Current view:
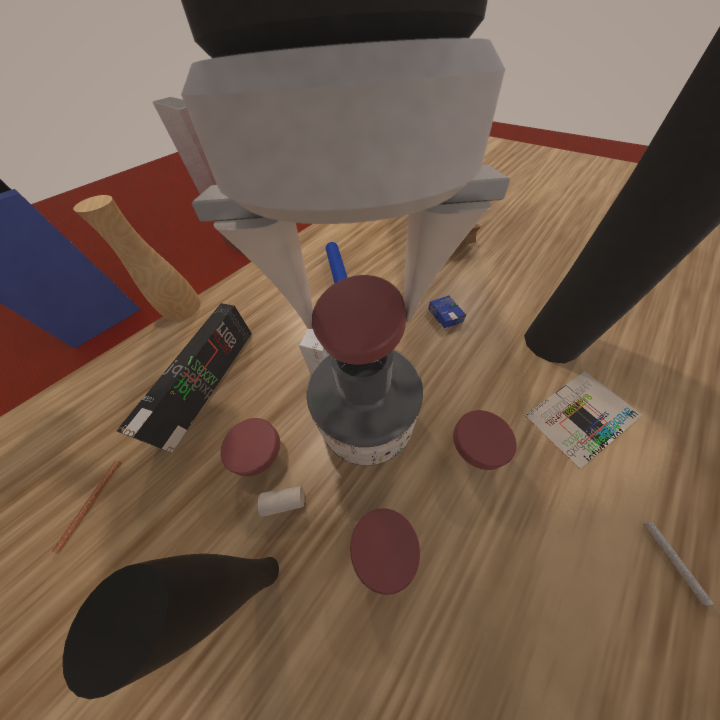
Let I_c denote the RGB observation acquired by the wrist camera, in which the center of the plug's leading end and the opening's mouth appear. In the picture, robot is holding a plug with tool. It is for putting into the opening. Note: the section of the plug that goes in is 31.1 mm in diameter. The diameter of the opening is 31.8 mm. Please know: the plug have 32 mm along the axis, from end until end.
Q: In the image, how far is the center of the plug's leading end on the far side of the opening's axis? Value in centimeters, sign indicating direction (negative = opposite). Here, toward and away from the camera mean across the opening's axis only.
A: -0.2
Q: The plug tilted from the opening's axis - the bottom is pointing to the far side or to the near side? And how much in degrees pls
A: Far side, 9°
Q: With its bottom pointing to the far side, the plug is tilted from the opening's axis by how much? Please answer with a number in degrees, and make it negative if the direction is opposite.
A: 9
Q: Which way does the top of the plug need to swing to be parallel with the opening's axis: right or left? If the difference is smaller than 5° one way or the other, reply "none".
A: Right
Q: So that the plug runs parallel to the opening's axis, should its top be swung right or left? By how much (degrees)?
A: Right, 8°
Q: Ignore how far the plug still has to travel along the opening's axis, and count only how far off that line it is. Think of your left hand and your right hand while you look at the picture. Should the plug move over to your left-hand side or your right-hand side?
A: It should move over to the left-hand side.
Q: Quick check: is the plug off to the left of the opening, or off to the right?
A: It's off to the right.
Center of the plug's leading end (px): (367, 343)
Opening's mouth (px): (361, 354)
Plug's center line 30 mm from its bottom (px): (357, 313)
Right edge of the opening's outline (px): (387, 352)
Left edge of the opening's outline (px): (335, 356)
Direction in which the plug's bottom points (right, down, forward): [0.19, 0.40, 0.90]
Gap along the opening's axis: 1.3 cm
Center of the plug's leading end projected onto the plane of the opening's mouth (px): (368, 356)
